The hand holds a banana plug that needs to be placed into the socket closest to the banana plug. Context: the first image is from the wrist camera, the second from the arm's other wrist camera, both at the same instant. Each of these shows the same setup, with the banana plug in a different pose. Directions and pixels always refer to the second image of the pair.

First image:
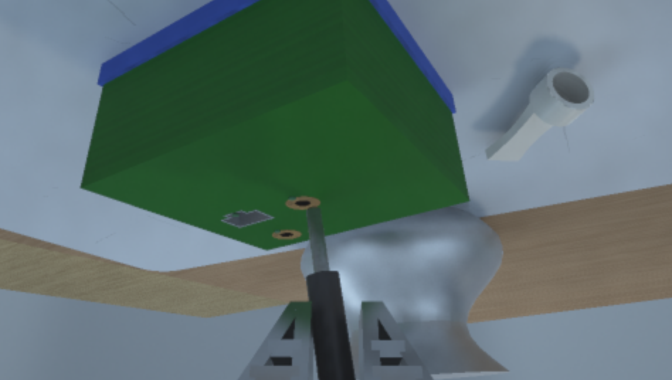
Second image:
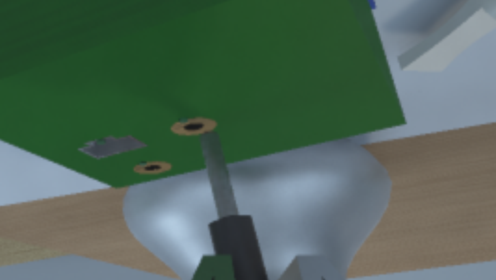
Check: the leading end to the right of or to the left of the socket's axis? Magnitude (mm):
right, 2.8 mm
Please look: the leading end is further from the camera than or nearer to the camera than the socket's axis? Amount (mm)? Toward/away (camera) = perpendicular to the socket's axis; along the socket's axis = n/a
nearer, 0.1 mm
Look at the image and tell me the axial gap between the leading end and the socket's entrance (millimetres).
1.9 mm

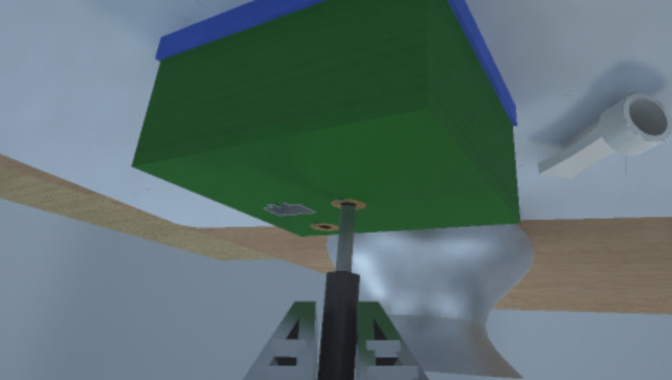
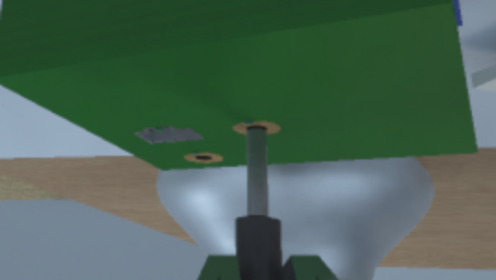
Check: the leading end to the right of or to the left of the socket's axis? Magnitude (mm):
0.0 mm
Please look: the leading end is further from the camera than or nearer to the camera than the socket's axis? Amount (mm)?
nearer, 0.1 mm
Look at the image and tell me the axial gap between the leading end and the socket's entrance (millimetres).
0.2 mm

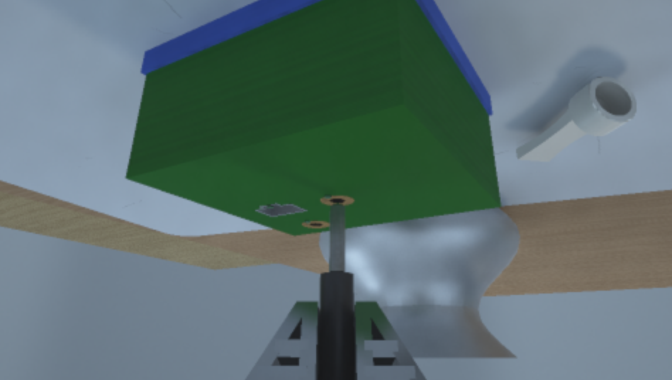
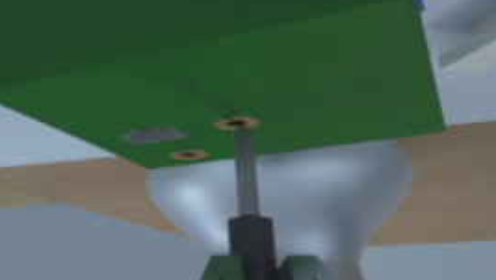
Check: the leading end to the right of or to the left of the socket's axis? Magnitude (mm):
right, 1.1 mm
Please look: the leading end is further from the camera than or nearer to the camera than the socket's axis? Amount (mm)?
nearer, 4.7 mm
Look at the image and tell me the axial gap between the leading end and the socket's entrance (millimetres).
2.6 mm
